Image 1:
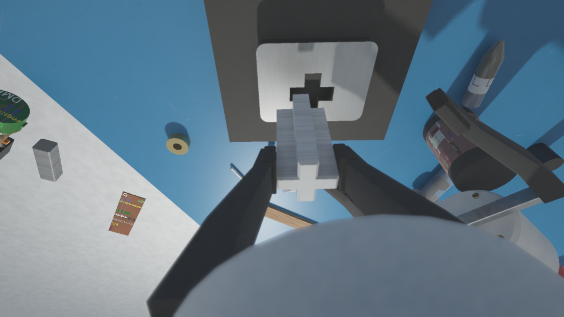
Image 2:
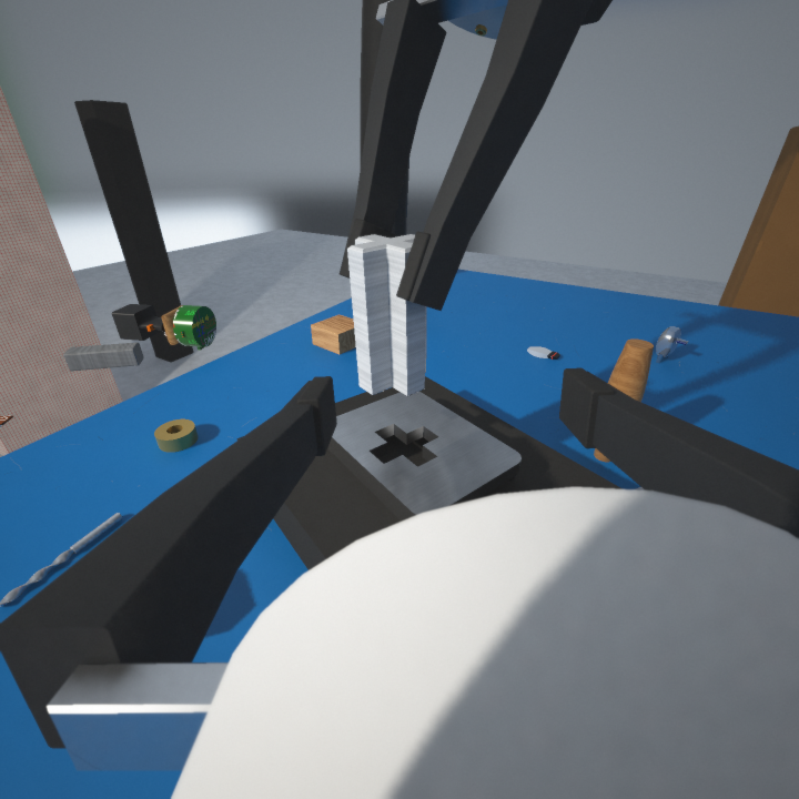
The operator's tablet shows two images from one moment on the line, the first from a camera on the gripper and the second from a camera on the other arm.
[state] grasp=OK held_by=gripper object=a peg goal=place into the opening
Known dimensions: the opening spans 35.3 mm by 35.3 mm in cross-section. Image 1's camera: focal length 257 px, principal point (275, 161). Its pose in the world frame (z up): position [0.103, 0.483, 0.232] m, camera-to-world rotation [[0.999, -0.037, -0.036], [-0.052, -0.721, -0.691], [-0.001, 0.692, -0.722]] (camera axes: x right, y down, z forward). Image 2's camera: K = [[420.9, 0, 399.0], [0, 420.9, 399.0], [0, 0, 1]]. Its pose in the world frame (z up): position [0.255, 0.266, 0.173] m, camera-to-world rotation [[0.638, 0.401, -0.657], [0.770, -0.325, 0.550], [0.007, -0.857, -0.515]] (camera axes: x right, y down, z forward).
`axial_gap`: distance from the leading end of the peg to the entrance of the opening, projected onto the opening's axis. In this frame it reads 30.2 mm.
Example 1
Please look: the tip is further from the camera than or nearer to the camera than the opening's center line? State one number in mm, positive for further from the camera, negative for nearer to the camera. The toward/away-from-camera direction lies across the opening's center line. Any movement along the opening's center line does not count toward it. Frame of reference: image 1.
-4
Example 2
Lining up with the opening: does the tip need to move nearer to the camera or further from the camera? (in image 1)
further
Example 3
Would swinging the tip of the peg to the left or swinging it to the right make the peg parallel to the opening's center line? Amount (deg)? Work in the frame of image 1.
left, 0.7°
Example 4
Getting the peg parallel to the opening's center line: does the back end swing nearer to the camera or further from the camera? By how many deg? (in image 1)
nearer, 2.0°
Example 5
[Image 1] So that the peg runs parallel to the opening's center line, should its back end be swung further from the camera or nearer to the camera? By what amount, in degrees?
nearer, 2.0°
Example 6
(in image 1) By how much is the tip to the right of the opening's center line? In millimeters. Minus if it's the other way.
-11
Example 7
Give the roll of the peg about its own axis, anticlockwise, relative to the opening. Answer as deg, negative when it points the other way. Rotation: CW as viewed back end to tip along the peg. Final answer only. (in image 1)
1.5
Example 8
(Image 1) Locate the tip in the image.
(299, 113)
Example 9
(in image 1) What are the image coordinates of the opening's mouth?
(311, 94)
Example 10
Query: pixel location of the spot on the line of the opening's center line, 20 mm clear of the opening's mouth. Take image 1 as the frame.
(314, 107)
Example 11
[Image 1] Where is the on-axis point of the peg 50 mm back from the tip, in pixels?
(305, 164)
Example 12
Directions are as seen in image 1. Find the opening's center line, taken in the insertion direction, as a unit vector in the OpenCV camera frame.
[0.00, -0.69, 0.72]
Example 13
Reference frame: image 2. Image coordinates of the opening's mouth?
(404, 443)
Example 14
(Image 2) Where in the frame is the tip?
(393, 381)
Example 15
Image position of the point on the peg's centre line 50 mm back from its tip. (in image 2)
(389, 278)
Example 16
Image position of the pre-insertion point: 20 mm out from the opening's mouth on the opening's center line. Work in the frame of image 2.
(405, 410)
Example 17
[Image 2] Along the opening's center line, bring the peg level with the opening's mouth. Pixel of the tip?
(393, 431)
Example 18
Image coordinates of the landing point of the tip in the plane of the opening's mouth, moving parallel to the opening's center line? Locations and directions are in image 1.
(297, 92)
